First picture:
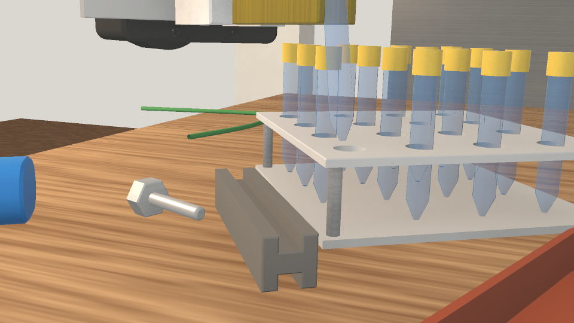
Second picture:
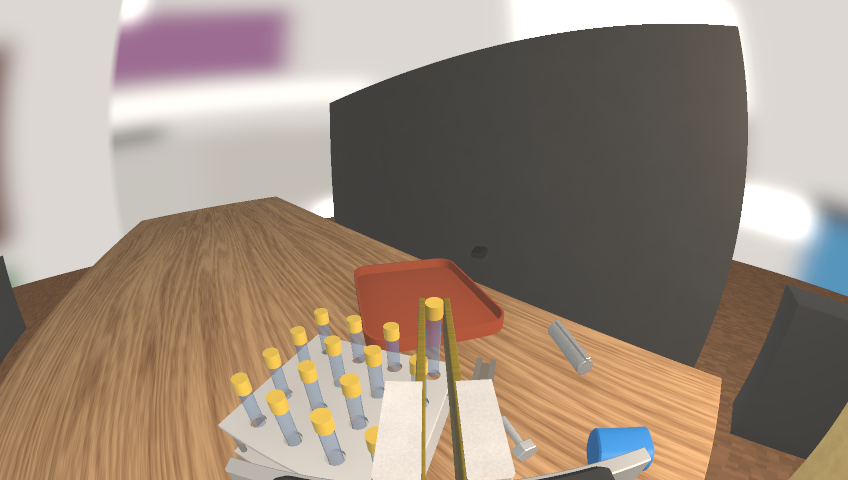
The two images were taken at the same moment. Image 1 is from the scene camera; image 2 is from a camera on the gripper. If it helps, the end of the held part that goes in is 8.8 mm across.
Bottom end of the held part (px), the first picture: (342, 140)
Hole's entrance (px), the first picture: (349, 148)
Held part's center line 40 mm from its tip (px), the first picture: (336, 32)
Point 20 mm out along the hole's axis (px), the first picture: (351, 94)
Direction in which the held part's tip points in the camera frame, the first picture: [0.06, 0.99, 0.09]
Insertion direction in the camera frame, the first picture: [-0.02, 0.98, 0.21]
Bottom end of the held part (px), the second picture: (432, 376)
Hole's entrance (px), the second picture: (432, 374)
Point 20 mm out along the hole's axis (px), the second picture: (432, 352)
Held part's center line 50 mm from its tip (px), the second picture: (433, 322)
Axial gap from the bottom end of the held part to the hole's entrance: 2.2 mm
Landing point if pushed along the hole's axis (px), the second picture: (432, 378)
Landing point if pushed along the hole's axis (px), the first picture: (342, 146)
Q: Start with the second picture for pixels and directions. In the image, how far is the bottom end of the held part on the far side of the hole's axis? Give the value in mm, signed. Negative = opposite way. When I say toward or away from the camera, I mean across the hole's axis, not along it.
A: -4.4
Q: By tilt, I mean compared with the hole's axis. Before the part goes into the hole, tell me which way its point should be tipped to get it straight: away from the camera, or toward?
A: Toward
